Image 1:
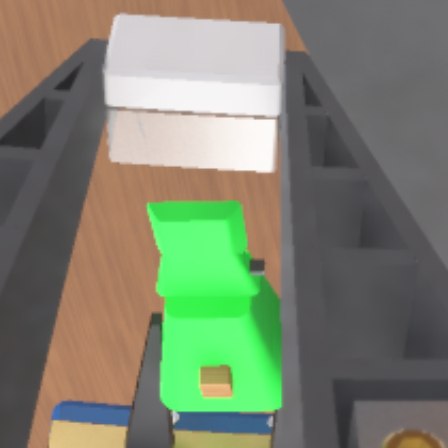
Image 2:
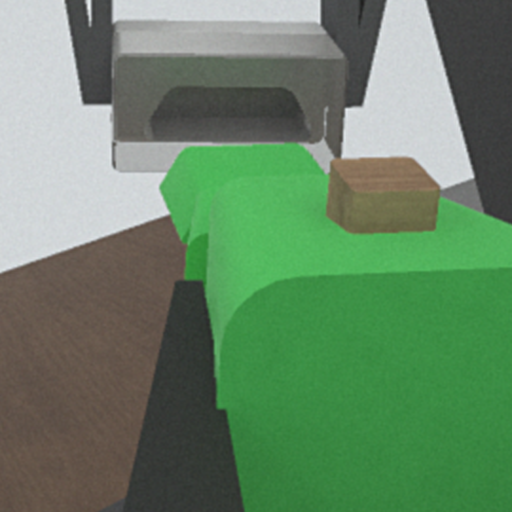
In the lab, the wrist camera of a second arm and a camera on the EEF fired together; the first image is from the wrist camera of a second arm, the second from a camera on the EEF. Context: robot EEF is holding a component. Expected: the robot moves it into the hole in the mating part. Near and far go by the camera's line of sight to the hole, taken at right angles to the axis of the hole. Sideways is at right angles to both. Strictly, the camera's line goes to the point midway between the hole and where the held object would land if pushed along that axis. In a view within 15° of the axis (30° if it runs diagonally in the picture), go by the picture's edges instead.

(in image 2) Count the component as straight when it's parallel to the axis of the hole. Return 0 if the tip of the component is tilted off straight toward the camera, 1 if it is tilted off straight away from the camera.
0
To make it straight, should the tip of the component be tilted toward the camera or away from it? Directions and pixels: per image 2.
The tip should be tilted 6° away from the camera.
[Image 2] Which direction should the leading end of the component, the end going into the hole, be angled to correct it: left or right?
right
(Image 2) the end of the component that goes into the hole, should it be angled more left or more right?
right
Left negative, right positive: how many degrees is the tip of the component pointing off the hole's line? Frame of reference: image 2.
-5°
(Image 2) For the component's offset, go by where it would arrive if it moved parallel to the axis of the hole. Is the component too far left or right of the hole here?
left
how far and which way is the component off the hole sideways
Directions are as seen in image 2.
0.6 mm left
